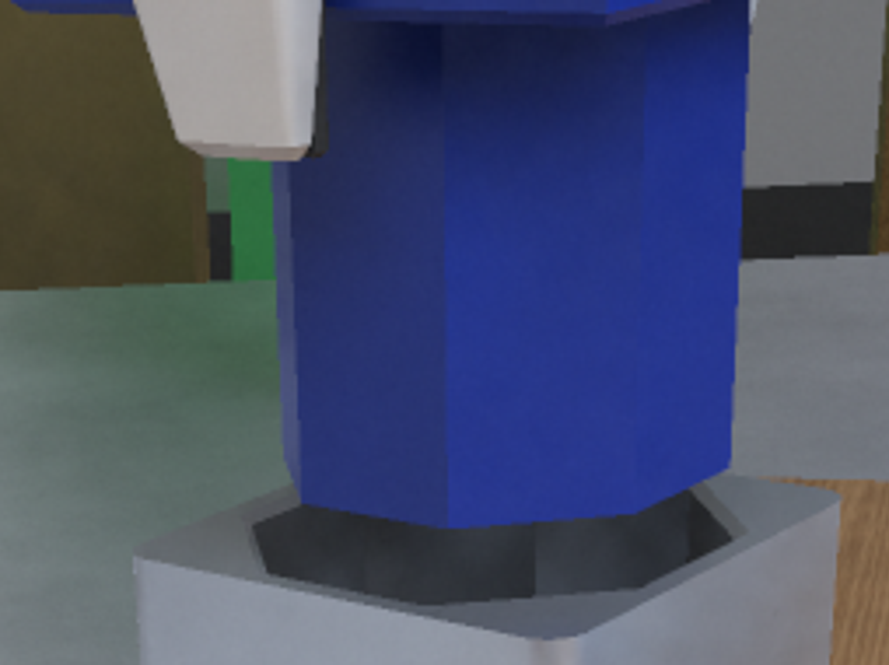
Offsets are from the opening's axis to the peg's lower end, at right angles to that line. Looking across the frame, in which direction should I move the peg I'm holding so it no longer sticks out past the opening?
To the left.
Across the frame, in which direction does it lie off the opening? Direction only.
right
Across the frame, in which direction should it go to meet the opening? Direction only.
left
